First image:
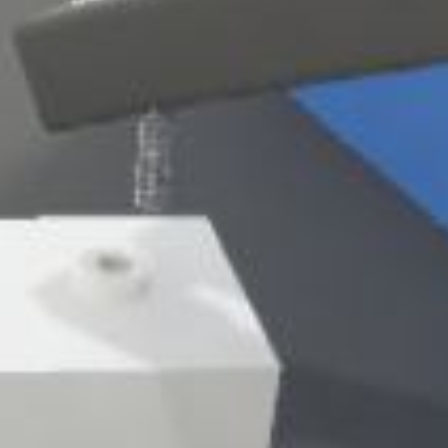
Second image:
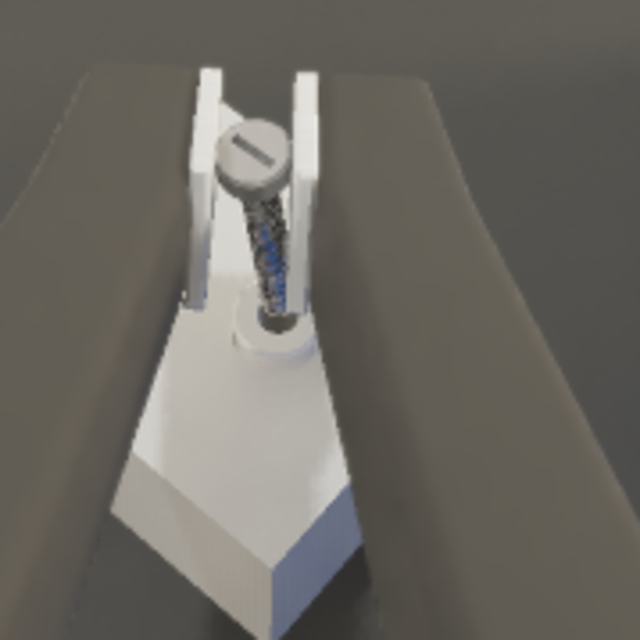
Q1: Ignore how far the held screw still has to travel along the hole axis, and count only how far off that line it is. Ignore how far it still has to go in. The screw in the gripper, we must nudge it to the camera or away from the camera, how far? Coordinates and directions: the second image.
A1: Away from the camera, 3.3 mm.
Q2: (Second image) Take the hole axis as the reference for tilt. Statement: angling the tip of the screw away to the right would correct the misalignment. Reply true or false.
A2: false
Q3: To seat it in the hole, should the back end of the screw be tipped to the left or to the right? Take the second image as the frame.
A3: right
